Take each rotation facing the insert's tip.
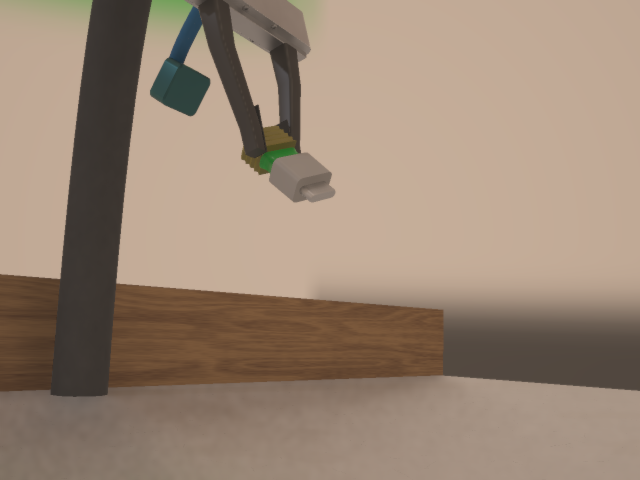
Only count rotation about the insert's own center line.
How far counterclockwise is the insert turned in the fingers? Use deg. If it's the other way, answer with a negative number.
27
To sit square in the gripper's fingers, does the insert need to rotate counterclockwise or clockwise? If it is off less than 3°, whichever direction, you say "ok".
Clockwise
